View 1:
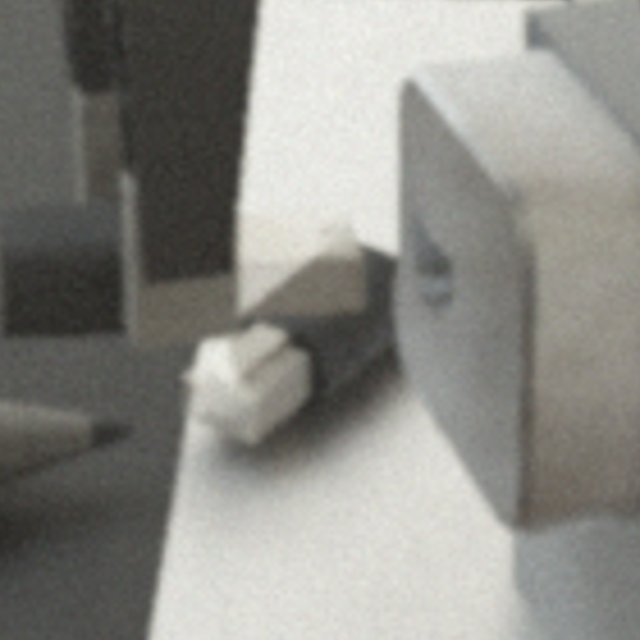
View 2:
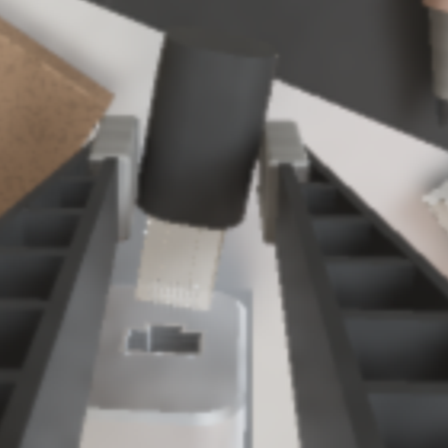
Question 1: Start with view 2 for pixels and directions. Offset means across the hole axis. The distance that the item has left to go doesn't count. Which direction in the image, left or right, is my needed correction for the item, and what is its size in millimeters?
Left, 1.3 mm

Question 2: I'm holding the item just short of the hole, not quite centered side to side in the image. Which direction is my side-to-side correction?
Leftward.

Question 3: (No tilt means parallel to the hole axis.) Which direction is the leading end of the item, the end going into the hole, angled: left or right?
left

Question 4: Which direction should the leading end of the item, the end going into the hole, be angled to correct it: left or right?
right

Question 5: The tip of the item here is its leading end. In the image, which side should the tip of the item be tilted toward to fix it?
Right

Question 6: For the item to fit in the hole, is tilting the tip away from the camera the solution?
No

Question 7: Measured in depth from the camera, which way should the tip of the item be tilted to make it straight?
Toward the camera

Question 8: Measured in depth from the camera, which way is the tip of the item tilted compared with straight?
Away from the camera

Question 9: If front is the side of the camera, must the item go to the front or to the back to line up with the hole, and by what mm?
To the back, 1.4 mm.

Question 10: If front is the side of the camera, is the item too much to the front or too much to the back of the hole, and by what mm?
Too much to the front, 1.4 mm.

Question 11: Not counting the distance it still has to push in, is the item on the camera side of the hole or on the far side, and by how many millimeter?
On the camera side, 1.4 mm.
